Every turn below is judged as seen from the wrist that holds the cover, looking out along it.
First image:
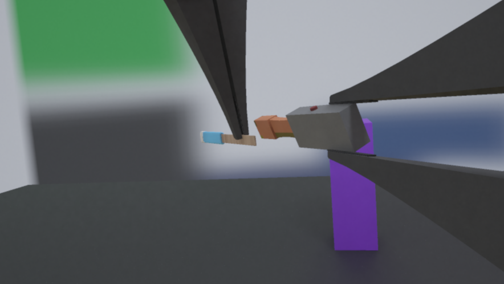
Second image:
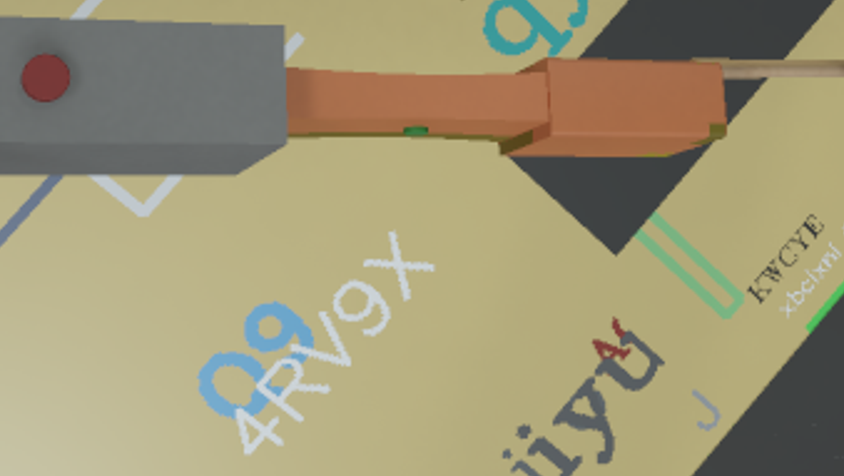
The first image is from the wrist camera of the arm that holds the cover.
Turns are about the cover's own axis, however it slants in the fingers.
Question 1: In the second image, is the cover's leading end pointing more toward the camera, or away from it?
away
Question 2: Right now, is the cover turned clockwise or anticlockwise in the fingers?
anticlockwise
